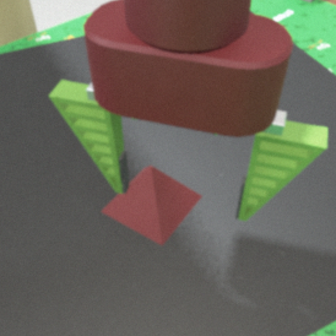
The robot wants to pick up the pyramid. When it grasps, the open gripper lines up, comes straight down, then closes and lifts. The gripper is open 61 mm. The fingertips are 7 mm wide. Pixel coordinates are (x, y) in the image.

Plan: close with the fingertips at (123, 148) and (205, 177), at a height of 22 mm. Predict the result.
The fingers miss it, and close on air.
